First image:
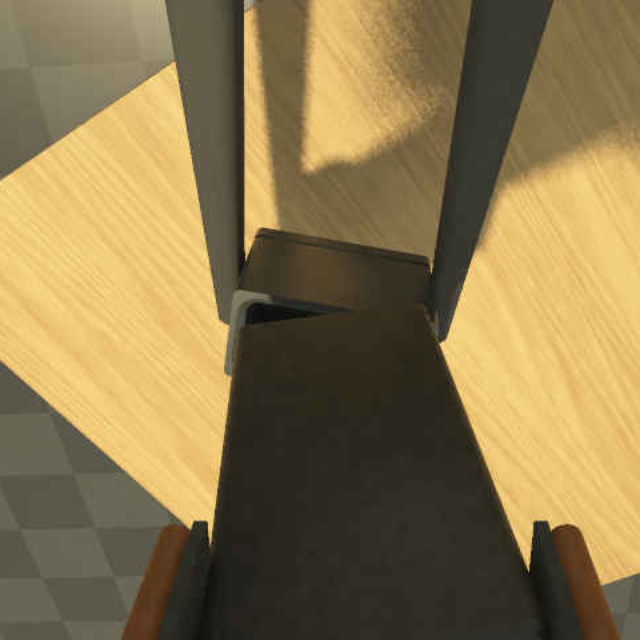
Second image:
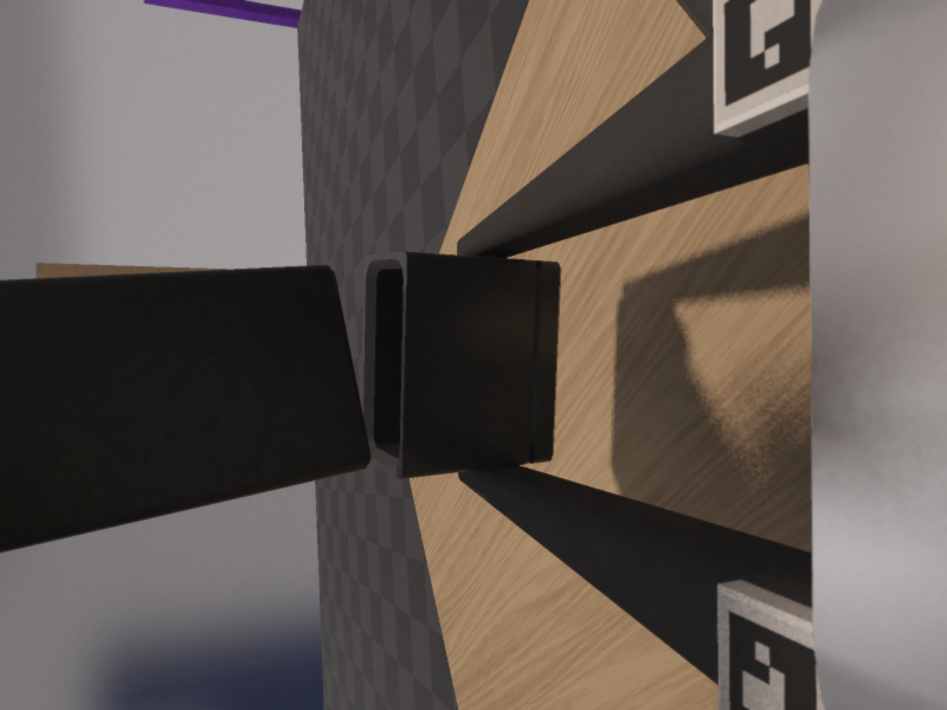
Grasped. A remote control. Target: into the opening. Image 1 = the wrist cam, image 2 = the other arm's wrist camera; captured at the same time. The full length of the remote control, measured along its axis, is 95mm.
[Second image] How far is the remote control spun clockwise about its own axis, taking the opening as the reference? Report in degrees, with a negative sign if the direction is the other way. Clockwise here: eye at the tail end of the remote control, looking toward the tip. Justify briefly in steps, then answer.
Across its tip, its midline runs from [322, 279] to [358, 463]
Matched to the opening, that would run from [332, 275] to [347, 461]
So it's rolled about 16° anticlockwise
Answer: -16
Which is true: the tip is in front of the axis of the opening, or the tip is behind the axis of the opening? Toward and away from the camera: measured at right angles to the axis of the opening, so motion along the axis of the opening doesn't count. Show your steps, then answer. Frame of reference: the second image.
The second image: tip at [340, 370], opening at [381, 362]
The first image: tip at [335, 344], opening at [329, 350]
Let g be the gap along the axis, d the offset away from the second image's camera, and s the offset downward in the second image
s ≈ 1.4 mm
In the second image it looks 8.7 mm out along the axis: 0.92 g + 0.4 d = 8.7
In the first image it looks -1.4 mm out along the axis: 0.5 g + 0.87 d - 0.04 s = -1.4
Solving: g = 13.5 mm, d = -9.3 mm
Answer: In front
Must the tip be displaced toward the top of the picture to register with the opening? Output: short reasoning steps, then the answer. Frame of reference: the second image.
Tip at [340, 370], opening at [381, 362]
Gap along the axis ≈ 13.4 mm
Pushed straight in, it lands at [399, 368]
Its miss has a component of 6.5 px toward the bottom of the picture
Scale that way ≈ 4.47 px/mm
Offset = 6.5 / 4.47 = 1.5 mm
Answer: Yes
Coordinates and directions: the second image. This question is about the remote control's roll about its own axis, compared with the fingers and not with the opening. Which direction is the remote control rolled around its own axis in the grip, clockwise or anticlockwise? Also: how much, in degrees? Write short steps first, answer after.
Across its tip, its midline runs from [322, 279] to [358, 463]
Square in the fingers, that would run from [326, 276] to [354, 463]
So it's rolled about 6° anticlockwise
Answer: Anticlockwise, 6 degrees
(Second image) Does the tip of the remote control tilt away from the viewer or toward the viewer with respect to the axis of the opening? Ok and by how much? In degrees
Away, 3 degrees
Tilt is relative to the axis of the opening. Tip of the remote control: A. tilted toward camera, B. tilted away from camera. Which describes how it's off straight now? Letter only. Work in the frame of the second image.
B
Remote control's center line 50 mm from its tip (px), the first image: [351, 476]
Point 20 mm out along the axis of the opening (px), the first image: [324, 395]
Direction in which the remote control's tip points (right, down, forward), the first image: [-0.10, -0.40, 0.91]
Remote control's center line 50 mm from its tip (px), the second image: [63, 408]
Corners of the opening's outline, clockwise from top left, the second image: [369, 269], [399, 267], [395, 462], [365, 446]
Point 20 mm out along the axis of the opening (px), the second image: [295, 364]
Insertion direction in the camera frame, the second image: [0.86, -0.02, 0.51]
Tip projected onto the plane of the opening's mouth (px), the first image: [337, 317]
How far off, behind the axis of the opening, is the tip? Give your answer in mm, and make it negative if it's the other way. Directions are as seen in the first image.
-9.3
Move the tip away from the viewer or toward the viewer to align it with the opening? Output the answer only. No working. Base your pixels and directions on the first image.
Away
